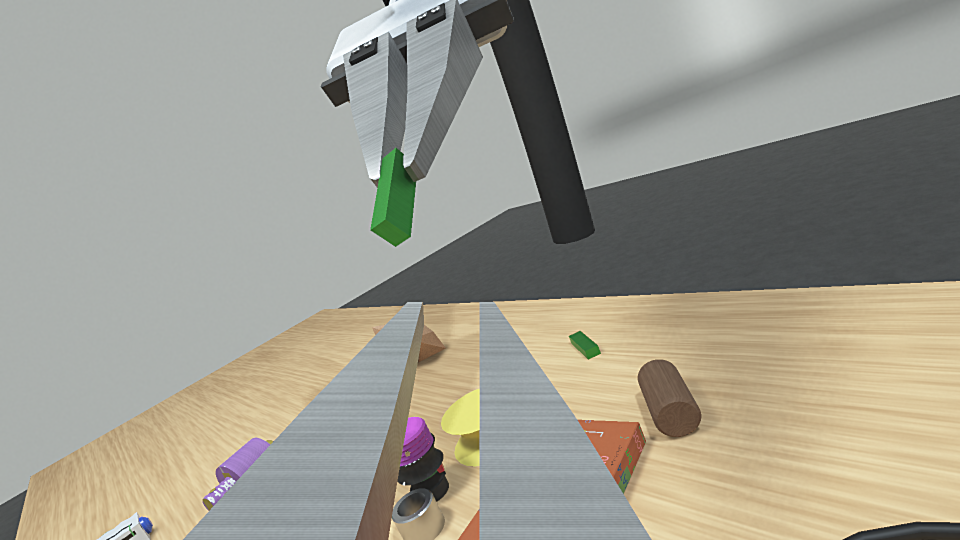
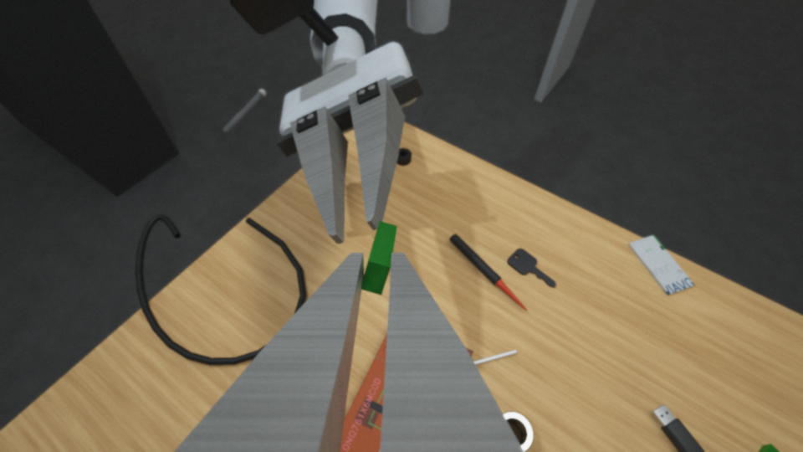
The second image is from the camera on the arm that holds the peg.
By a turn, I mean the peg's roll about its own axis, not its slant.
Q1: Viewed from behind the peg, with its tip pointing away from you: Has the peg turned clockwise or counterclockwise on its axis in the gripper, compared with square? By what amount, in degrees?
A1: 17° clockwise
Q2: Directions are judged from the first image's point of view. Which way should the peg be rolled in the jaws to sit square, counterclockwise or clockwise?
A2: clockwise
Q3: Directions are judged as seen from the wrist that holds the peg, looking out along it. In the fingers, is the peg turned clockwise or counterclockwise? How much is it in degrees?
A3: 17° clockwise
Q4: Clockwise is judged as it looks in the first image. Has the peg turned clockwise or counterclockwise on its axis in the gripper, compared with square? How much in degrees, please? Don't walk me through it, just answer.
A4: 17° counterclockwise
